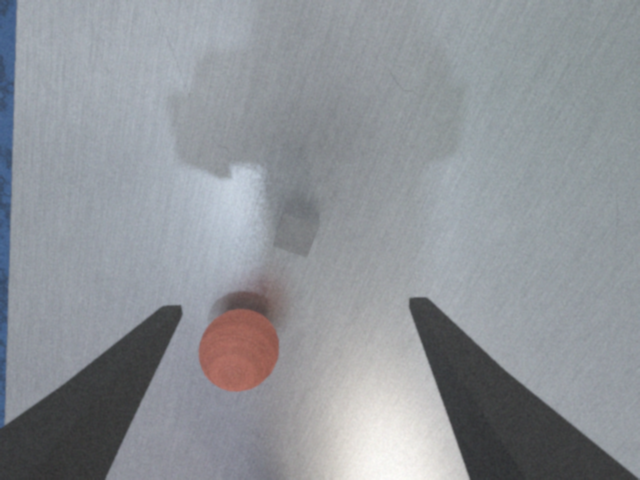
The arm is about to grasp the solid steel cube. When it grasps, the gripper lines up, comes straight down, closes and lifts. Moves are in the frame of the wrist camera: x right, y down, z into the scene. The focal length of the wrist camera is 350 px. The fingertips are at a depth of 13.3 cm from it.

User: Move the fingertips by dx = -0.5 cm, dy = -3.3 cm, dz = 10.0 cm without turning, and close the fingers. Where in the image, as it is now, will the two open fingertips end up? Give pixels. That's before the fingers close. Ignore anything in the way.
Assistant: (234, 229) and (363, 225)

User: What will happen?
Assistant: It's held firmly, and lifts cleanly.
